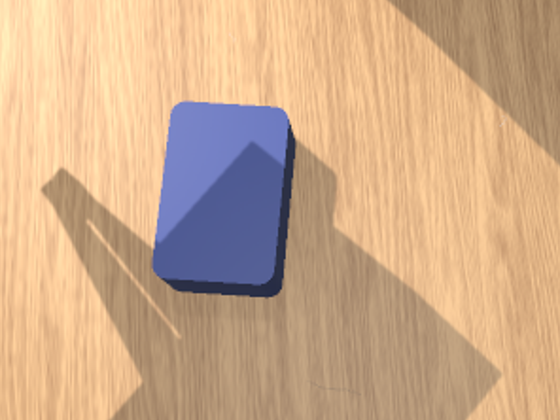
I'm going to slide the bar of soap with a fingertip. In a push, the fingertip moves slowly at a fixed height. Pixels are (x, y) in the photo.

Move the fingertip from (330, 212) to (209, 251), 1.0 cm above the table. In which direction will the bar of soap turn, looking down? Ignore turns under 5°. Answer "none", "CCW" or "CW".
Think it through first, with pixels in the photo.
In the photo, it goes mostly left.
The center of mass is at (227, 200).
The push's line passes below the center of mass.
Pushing left, below the center of mass, turns it clockwise.
Answer: CW
